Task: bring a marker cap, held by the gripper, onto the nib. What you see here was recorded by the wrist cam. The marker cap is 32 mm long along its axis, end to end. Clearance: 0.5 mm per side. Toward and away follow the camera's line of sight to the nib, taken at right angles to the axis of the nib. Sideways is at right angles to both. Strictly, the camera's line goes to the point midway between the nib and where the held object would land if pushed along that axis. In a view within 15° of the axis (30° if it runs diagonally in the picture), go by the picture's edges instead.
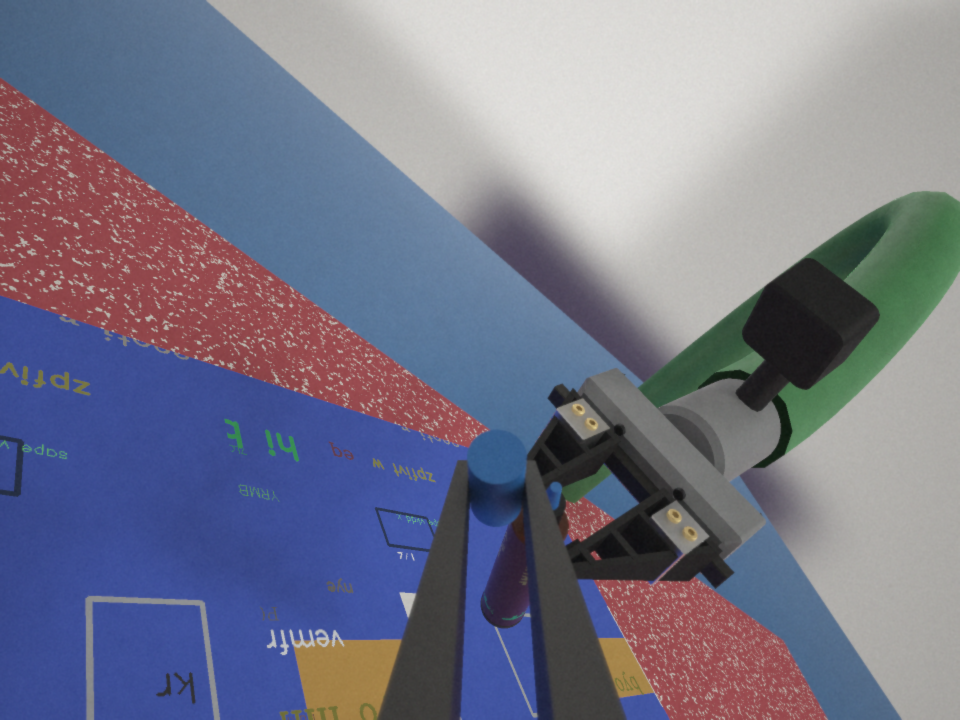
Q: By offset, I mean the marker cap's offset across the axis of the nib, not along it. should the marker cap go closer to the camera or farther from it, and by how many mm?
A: farther from the camera, 13.2 mm
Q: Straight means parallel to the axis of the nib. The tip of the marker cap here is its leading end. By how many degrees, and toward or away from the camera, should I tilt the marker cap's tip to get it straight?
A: 7 degrees, toward the camera.
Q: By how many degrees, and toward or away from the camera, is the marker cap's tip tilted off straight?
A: 7 degrees, away from the camera.
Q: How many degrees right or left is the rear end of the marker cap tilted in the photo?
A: 5° left.
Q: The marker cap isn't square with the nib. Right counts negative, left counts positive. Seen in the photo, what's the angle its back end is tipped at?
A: 5°
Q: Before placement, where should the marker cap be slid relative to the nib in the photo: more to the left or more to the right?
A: It should be slid more to the right.
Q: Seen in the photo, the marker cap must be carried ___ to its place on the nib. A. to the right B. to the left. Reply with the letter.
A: A
